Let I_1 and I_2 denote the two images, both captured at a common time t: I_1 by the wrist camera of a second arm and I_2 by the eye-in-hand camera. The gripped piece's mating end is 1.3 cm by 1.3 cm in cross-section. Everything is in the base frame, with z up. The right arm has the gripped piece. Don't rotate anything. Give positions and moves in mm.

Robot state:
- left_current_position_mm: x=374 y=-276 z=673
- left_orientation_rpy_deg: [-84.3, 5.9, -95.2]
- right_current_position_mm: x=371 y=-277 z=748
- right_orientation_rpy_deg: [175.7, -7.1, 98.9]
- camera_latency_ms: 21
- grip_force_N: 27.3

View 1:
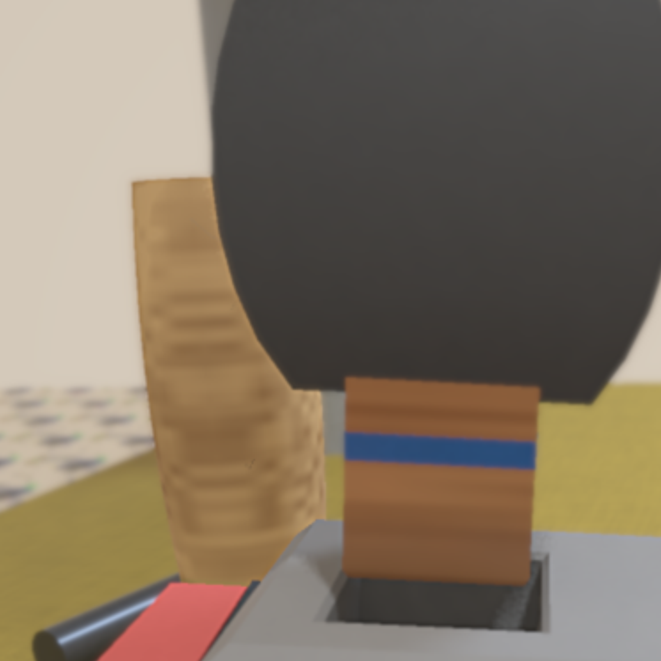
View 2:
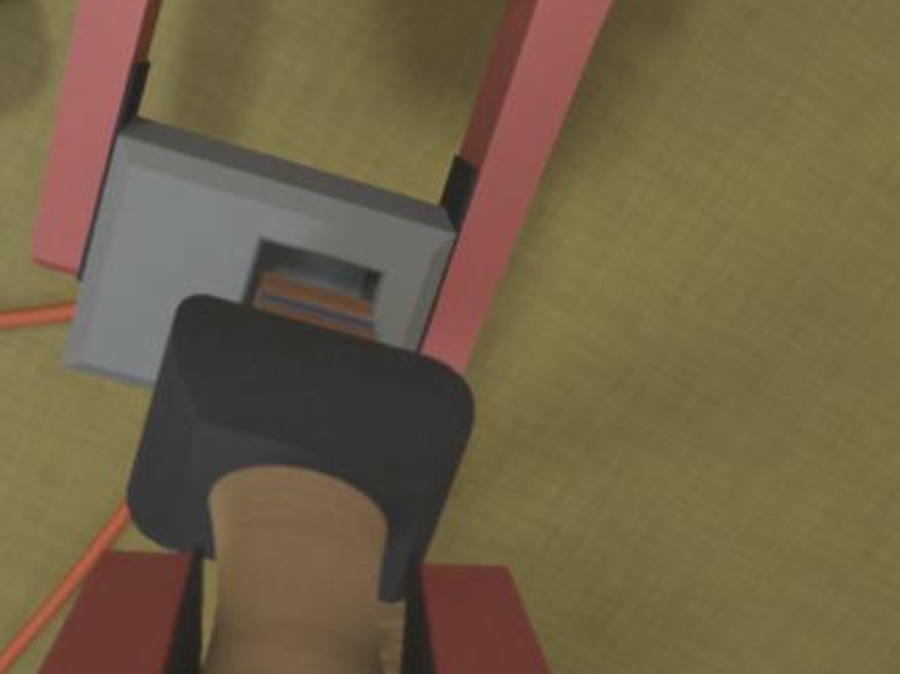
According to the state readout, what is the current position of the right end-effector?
x=371 y=-277 z=748
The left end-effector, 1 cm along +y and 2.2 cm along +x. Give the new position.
x=396 y=-266 z=673
